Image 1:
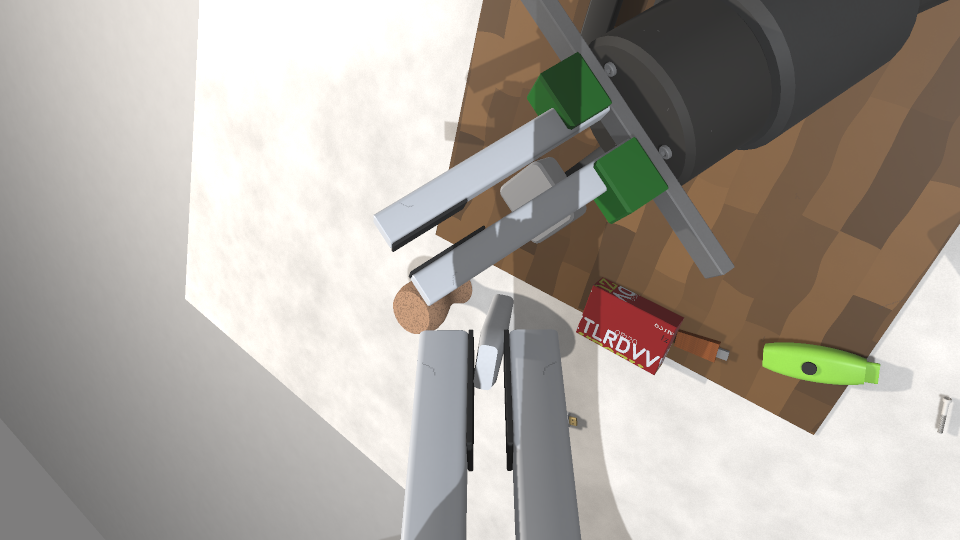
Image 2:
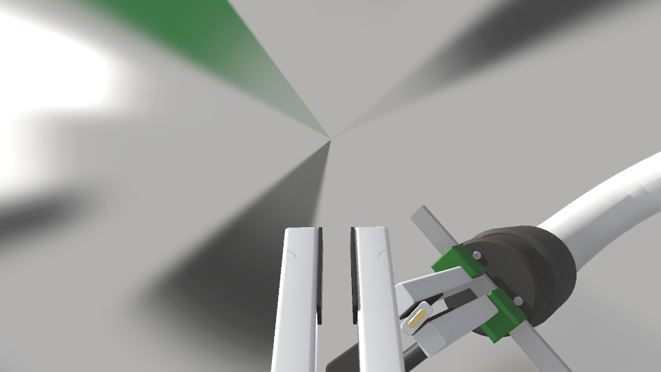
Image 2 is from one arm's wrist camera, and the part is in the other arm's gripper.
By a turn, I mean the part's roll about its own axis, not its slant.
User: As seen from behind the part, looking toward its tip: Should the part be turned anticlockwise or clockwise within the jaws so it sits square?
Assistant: anticlockwise
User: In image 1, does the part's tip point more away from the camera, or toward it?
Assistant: away
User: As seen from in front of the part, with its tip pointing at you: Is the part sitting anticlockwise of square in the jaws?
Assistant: yes
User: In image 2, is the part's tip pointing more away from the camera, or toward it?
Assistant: toward
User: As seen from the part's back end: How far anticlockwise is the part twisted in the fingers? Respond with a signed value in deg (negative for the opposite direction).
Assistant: -9
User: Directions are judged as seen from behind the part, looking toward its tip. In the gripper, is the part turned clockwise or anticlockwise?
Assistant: clockwise
